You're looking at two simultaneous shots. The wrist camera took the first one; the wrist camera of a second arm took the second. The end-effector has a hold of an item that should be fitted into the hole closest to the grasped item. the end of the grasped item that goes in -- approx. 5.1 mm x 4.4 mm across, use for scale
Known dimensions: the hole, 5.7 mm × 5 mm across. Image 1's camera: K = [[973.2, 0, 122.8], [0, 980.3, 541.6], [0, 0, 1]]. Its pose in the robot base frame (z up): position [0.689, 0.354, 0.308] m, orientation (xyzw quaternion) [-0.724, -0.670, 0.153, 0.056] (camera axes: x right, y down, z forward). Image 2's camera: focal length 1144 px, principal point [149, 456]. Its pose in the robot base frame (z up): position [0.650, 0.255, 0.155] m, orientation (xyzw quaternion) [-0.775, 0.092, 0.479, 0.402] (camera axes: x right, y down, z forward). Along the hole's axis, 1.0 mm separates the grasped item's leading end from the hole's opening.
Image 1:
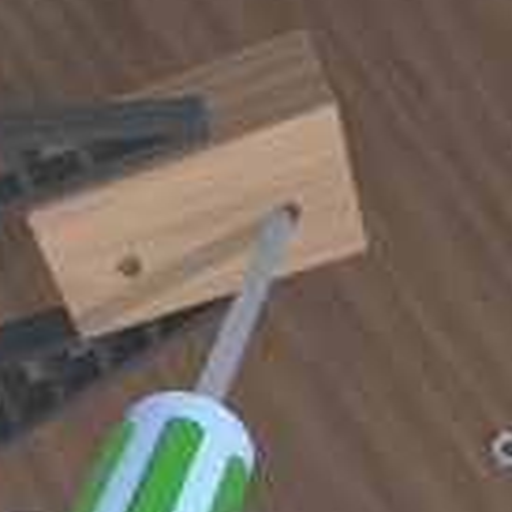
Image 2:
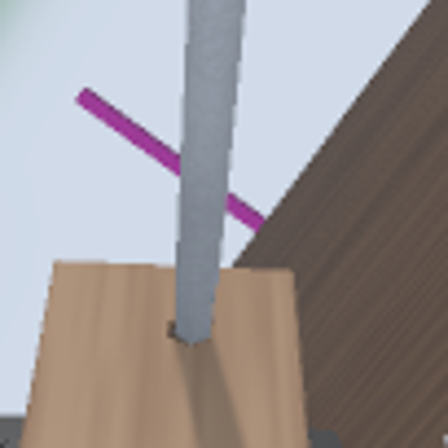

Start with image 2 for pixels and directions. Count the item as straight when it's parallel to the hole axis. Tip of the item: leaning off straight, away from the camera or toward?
Away
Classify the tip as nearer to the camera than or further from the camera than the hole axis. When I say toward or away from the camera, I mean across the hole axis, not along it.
nearer
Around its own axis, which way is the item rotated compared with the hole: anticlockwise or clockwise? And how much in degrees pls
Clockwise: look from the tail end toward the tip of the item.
Unclear from this view: probably between 26° clockwise and 10° anticlockwise. I'd look again from closer, or from another side.
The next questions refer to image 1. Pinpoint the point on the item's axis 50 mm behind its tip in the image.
[223, 361]
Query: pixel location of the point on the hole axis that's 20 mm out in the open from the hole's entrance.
[296, 258]
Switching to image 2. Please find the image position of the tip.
[193, 329]
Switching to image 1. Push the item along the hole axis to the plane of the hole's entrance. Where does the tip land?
[281, 218]
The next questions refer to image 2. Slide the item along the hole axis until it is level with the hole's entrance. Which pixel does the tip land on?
[192, 336]
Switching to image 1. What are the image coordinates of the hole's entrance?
[286, 214]
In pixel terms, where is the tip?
[281, 220]
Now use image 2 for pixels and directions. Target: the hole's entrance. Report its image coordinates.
[190, 329]
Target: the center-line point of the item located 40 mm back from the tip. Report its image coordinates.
[211, 78]
